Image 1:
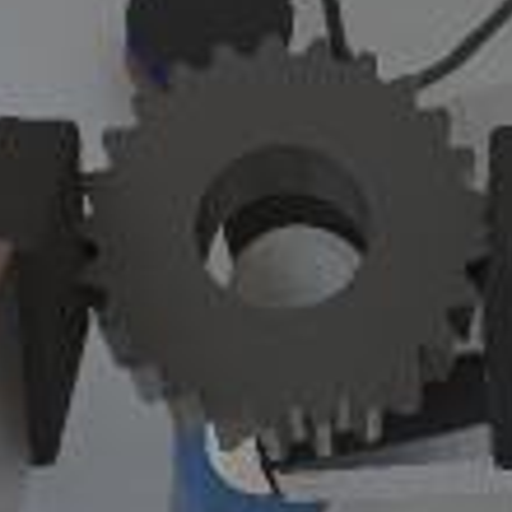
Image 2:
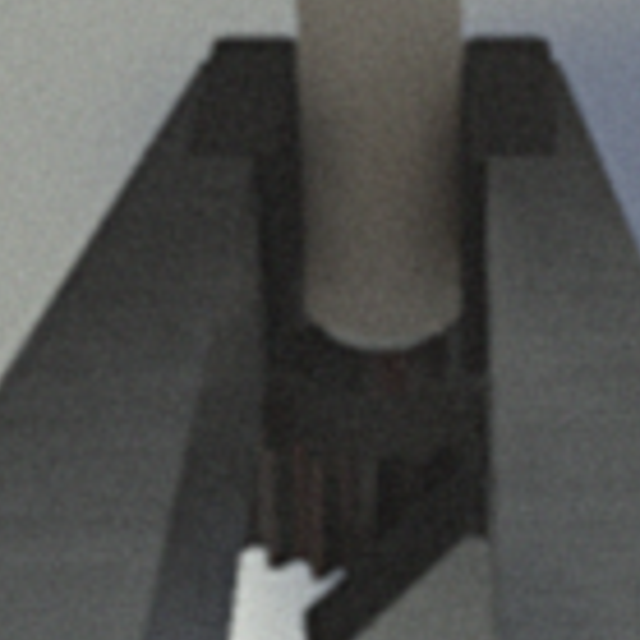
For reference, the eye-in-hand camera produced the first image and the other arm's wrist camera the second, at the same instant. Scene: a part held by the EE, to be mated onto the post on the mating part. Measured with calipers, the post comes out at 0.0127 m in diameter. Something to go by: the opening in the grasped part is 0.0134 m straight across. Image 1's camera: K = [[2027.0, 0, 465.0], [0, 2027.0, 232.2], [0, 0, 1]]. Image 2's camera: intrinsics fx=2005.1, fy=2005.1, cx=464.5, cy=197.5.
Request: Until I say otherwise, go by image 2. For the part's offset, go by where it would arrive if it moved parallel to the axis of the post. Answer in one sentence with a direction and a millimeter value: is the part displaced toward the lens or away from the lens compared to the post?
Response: It is displaced 1.3 mm away from the lens.
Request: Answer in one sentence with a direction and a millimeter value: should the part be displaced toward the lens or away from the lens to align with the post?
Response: It should be displaced 1.3 mm toward the lens.
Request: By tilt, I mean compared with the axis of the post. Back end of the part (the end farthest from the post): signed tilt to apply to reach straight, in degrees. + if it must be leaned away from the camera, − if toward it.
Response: -6°
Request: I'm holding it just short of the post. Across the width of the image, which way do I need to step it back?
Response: To the right.
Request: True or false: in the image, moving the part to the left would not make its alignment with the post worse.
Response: False
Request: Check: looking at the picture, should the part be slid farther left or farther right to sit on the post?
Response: Farther right
